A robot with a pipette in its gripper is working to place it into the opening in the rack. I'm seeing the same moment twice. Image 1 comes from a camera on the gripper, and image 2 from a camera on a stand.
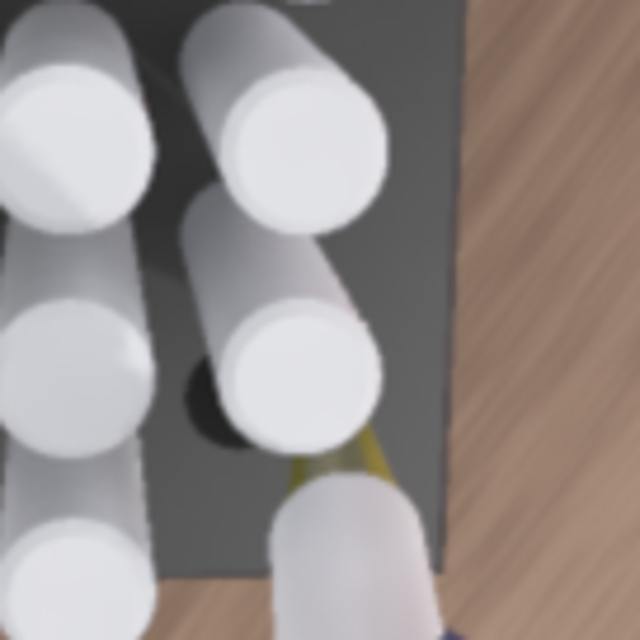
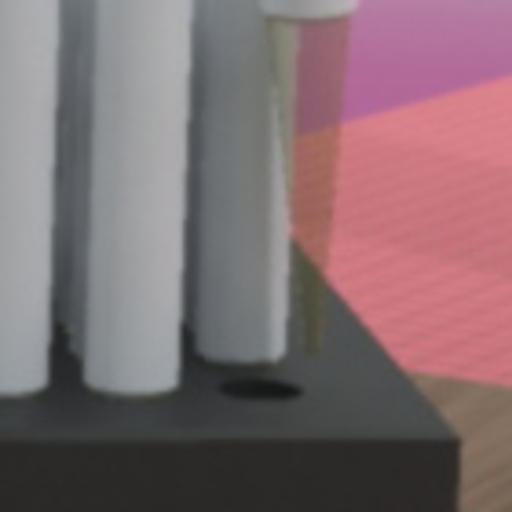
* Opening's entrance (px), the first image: (239, 397)
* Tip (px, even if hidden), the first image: (321, 341)
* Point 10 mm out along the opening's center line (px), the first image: (248, 425)
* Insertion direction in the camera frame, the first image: [-0.15, -0.31, 0.94]
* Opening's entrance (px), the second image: (260, 389)
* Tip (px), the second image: (311, 353)
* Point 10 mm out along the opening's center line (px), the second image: (263, 310)
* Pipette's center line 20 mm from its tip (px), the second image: (310, 200)
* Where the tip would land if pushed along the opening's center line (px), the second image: (310, 377)
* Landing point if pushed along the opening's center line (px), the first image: (318, 334)
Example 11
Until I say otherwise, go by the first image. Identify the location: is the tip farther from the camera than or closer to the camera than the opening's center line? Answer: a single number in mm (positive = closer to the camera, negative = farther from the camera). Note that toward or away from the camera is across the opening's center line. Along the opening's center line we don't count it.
+3.2
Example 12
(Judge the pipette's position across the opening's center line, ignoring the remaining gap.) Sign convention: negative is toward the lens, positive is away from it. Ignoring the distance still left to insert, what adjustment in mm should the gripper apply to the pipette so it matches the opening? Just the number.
3.2
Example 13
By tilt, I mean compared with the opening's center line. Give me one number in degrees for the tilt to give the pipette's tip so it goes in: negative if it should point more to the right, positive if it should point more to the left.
+6°
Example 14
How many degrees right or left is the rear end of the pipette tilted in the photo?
6° left.
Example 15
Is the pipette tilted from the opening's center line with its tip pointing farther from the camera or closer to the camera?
Closer
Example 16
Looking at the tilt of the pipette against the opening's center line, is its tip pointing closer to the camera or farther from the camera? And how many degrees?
4° closer
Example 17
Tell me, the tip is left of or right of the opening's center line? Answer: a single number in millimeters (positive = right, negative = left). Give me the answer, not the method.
+9.2
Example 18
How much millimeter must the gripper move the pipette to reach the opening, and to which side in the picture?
9.2 mm to the left
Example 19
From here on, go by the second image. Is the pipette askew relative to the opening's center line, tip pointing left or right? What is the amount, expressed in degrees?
3° right
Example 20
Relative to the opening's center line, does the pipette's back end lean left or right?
Left
